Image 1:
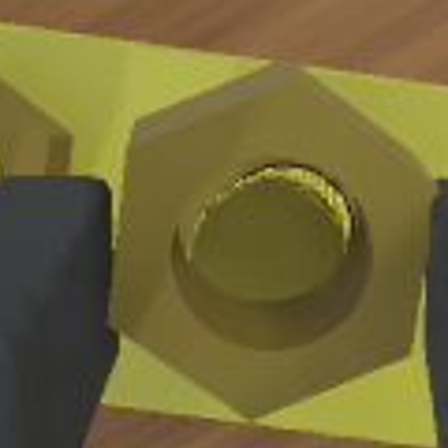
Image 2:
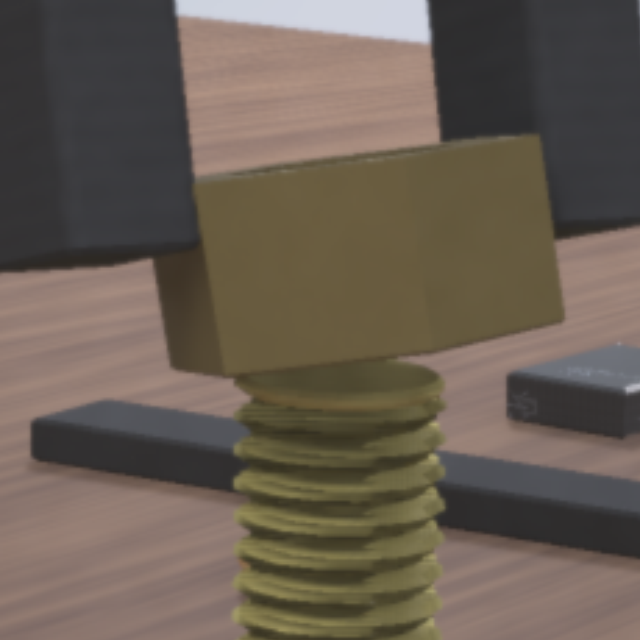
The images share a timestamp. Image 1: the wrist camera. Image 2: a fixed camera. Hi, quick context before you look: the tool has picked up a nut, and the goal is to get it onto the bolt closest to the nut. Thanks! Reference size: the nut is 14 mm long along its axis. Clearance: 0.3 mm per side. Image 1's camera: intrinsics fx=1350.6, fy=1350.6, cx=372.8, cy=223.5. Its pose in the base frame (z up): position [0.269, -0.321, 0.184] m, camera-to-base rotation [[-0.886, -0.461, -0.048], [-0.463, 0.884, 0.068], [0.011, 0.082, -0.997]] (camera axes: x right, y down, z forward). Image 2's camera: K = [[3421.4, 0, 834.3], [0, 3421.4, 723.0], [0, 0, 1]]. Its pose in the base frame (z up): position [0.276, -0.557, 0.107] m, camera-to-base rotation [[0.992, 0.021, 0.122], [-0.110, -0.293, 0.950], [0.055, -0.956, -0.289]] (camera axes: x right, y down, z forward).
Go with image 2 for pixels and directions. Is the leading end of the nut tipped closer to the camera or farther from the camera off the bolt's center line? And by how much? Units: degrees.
6 degrees closer
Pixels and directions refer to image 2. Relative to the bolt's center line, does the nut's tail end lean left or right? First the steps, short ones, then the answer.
Leading end at (367, 347)
10 mm back along its center line: (346, 210)
If it were straight, that would be at (369, 210)
The difference has a component of 23.6 px left
At about 13.97 px/mm, that's 23.6 / 13.97 = 1.7 mm
Its tail end leans asin(1.7 / 10) = 10° that way, so its leading end points right
So: Left
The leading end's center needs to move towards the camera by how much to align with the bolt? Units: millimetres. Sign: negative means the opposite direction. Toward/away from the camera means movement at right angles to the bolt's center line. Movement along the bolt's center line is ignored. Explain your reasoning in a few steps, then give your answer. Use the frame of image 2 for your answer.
Leading end at (367, 347), bolt at (341, 373)
Gap along the axis ≈ 2.9 mm
Pushed straight on, it lands at (366, 385)
Its miss has a component of 11.4 px closer to the camera
Scale that way ≈ 2.69 px/mm
Offset = 11.4 / 2.69 = 4.2 mm
So: -4.2
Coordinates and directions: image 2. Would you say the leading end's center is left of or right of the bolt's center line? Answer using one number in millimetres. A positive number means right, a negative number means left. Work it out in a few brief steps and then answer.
Leading end at (367, 347), bolt at (341, 373)
Gap along the axis ≈ 2.9 mm
Pushed straight on, it lands at (366, 385)
Its miss has a component of 26.0 px right
Scale that way ≈ 13.68 px/mm
Offset = 26.0 / 13.68 = 1.9 mm
So: +1.9
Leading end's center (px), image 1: (267, 215)
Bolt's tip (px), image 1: (267, 262)
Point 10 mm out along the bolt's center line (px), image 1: (259, 274)
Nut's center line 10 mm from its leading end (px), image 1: (271, 244)
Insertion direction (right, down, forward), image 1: [-0.01, -0.08, 1.00]
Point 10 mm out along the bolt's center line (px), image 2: (343, 239)
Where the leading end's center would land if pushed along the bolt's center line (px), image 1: (269, 213)
